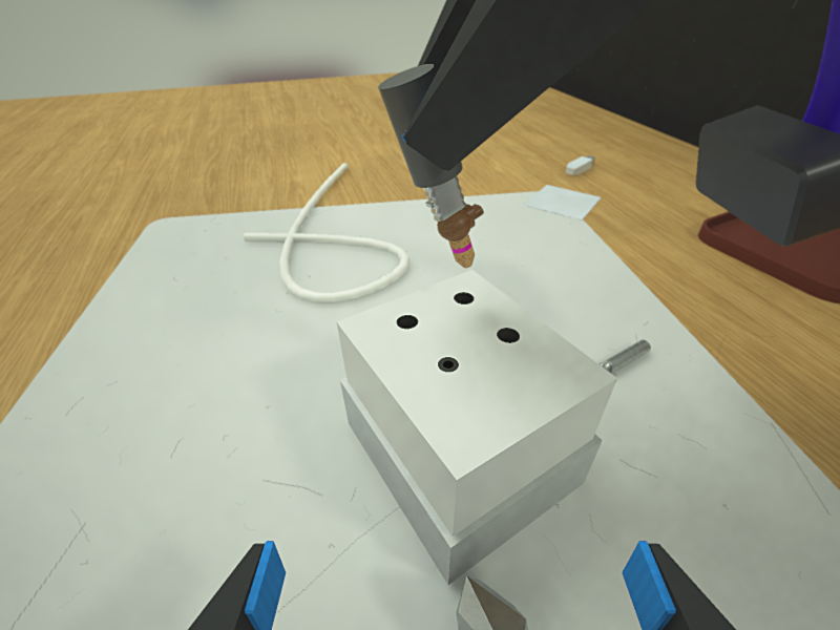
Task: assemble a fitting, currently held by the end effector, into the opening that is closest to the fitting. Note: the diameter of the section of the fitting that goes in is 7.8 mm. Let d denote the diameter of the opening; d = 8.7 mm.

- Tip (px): (467, 264)
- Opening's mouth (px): (463, 298)
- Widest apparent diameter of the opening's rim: 21 px
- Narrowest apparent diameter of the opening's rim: 12 px
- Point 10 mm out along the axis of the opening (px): (465, 278)
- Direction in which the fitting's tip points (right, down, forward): [0.32, 0.72, 0.62]
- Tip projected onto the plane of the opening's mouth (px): (465, 303)
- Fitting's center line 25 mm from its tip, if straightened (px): (471, 204)
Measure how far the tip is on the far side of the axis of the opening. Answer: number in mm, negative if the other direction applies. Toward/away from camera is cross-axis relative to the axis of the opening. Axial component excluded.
-3
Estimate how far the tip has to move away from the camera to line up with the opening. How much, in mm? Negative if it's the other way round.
3
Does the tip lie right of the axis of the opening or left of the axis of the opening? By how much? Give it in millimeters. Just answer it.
1 mm right
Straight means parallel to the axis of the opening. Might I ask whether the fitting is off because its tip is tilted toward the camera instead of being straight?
No
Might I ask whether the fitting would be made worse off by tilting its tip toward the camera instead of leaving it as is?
No
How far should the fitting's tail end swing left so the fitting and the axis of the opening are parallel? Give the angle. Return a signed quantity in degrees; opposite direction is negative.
-18
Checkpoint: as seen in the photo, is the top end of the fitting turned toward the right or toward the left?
left
